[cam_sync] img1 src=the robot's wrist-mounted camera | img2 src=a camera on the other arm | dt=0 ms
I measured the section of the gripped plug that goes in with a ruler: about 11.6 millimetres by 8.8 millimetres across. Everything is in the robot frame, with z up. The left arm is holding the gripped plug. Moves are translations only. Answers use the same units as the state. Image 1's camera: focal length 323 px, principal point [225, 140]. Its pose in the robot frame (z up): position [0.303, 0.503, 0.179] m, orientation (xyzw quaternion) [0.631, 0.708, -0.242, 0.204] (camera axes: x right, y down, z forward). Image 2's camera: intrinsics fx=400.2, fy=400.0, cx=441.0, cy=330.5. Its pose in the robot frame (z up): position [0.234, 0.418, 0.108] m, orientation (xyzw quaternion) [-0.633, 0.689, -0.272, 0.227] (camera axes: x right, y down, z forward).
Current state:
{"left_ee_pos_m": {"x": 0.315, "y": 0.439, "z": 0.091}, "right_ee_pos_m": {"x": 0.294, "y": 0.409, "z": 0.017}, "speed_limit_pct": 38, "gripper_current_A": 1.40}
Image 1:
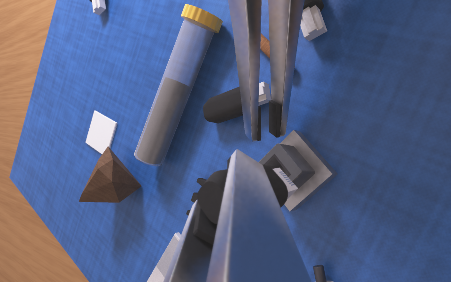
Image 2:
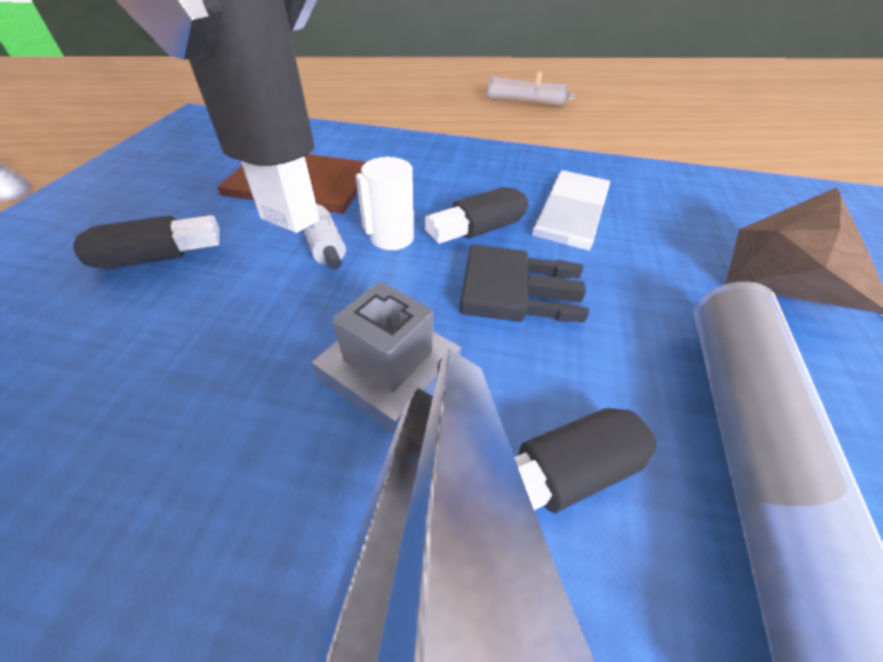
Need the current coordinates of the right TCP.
{"x": 0.294, "y": 0.409, "z": 0.017}
